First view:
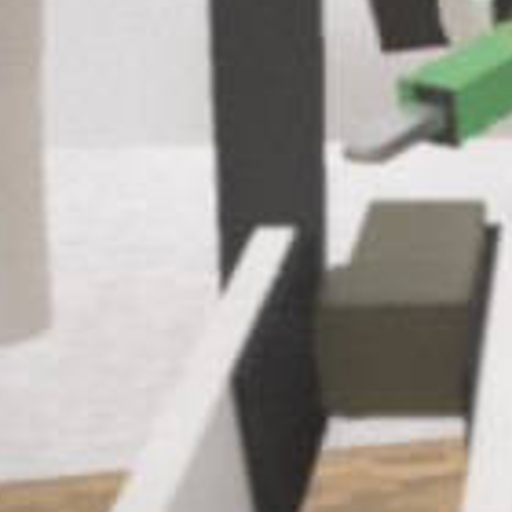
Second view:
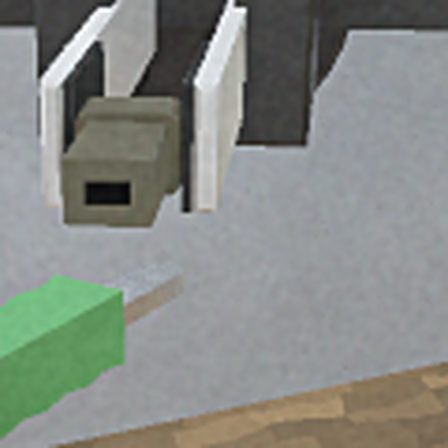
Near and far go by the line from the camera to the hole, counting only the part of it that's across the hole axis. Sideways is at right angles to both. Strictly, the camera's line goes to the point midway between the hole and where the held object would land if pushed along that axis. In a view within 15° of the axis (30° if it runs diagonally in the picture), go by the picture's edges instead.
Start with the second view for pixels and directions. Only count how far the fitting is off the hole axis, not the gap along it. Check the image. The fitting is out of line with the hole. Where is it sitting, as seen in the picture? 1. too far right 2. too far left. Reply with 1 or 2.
1
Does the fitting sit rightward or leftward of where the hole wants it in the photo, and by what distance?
Rightward, 10.9 mm
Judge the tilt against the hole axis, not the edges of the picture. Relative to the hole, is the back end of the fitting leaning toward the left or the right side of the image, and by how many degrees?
Toward the left side, 25 degrees
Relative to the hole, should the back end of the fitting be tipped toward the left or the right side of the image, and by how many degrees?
Toward the right side, 25 degrees
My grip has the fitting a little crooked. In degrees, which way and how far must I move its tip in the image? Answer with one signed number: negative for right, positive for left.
25°
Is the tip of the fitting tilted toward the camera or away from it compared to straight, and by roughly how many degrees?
Toward the camera, 11°
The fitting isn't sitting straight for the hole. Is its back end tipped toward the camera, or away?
Away
